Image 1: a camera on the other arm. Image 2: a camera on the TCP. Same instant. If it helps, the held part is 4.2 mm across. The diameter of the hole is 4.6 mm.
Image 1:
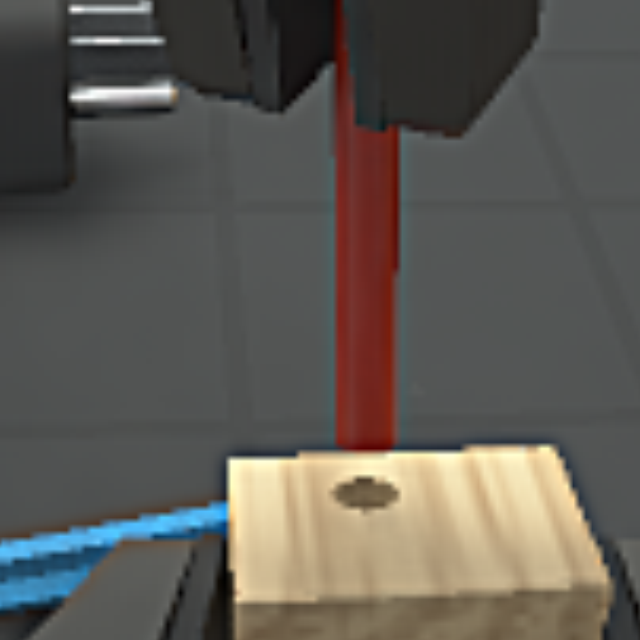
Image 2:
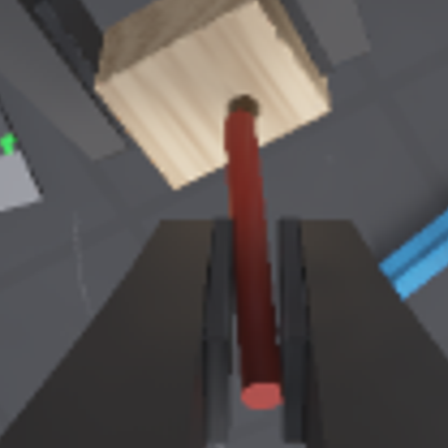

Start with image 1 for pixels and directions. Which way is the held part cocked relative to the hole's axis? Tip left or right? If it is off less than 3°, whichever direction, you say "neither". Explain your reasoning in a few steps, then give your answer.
Tip at (366, 442)
20 mm back along its center line: (366, 162)
If it were straight, that would be at (370, 169)
The difference has a component of 4.1 px left
At about 15.42 px/mm, that's 4.1 / 15.42 = 0.3 mm
Its tail end leans asin(0.3 / 20) = 1° that way, so its tip points right
=> neither
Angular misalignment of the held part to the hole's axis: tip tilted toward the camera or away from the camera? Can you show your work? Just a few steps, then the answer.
Tip at (366, 442)
20 mm back along its center line: (366, 162)
If it were straight, that would be at (370, 169)
The difference has a component of 8.8 px away from the camera
At about 4.97 px/mm, that's 8.8 / 4.97 = 1.8 mm
Its tail end leans asin(1.8 / 20) = 5° that way, so its tip points toward the camera
=> Toward
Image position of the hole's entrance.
(365, 493)
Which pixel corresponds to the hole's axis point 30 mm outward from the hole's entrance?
(371, 88)
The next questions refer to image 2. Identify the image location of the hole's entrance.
(243, 110)
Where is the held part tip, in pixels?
(239, 123)
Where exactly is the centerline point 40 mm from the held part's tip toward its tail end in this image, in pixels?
(259, 362)
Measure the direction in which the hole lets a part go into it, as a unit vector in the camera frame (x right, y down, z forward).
[-0.02, -0.46, 0.89]
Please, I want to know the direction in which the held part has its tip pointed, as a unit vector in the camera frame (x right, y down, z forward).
[-0.07, -0.53, 0.85]
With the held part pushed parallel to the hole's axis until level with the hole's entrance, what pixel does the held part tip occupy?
(239, 103)
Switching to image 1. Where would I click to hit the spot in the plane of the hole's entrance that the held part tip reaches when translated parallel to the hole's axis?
(365, 501)
